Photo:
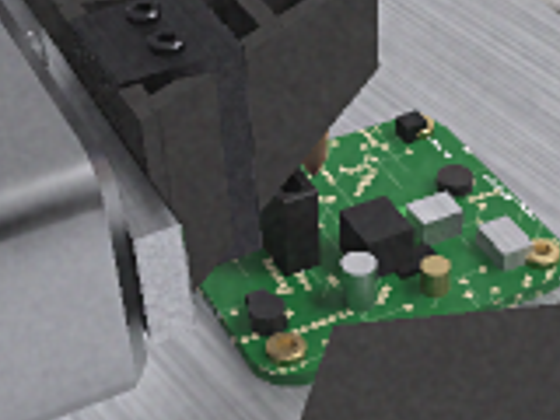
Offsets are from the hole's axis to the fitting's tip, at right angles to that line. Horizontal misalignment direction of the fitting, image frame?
right
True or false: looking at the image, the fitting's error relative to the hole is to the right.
True
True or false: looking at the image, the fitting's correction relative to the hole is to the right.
False
